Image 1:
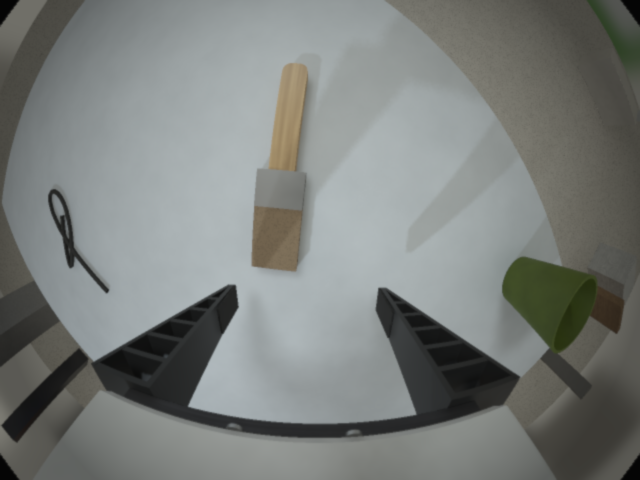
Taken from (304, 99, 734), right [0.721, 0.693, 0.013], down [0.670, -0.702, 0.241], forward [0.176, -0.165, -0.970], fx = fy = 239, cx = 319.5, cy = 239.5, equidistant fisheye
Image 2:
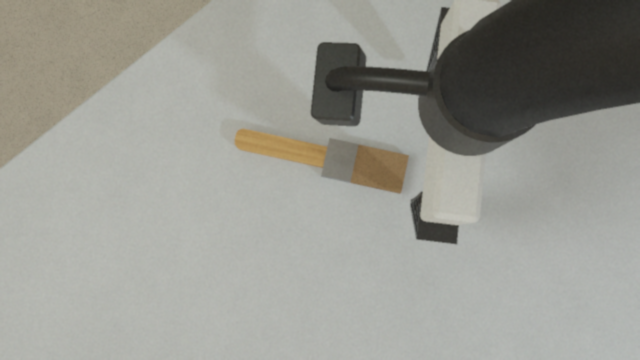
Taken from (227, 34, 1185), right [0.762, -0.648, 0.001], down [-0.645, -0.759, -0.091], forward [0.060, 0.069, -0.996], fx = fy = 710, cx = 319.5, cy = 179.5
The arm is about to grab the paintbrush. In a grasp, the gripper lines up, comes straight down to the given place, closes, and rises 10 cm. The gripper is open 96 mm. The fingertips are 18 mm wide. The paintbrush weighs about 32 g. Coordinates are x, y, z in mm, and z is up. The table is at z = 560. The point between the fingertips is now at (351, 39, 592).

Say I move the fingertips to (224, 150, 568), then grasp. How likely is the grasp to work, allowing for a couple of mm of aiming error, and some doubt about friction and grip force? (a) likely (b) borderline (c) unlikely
b

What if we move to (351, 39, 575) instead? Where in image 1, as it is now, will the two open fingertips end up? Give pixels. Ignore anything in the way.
(243, 286) and (371, 289)

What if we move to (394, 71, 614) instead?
(312, 324) and (455, 317)
